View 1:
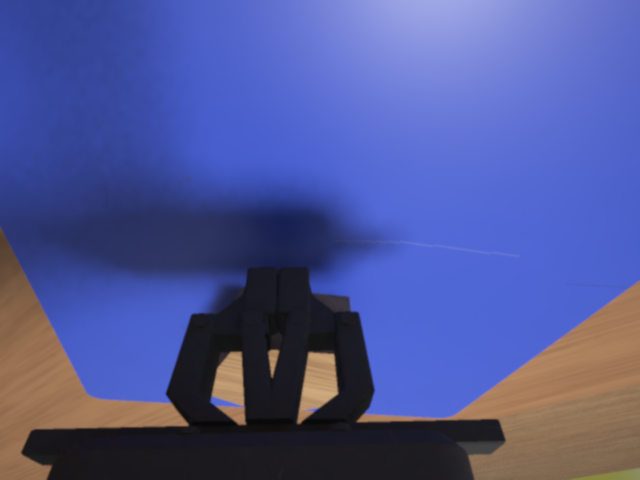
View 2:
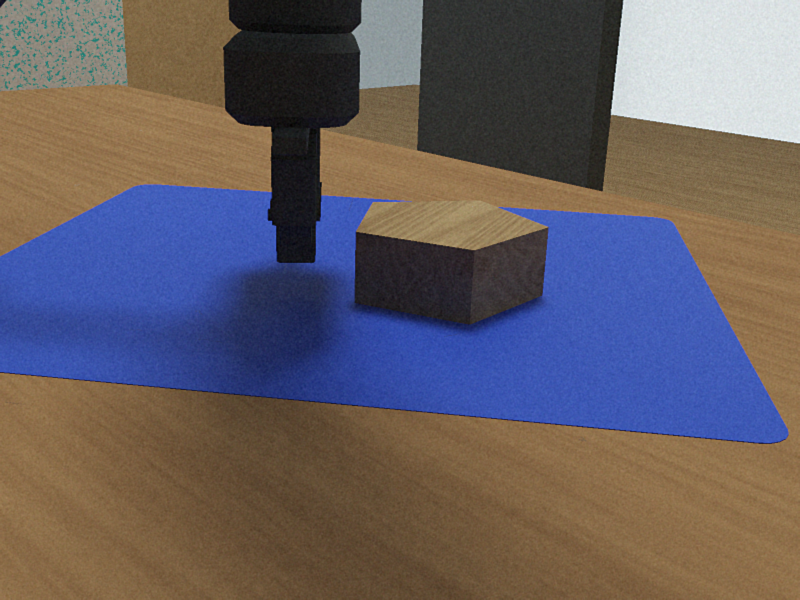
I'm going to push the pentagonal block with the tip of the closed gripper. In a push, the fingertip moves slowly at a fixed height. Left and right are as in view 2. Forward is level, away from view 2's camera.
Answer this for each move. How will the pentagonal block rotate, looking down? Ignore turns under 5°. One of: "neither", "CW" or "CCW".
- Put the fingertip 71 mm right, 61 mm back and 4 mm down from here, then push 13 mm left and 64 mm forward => neither
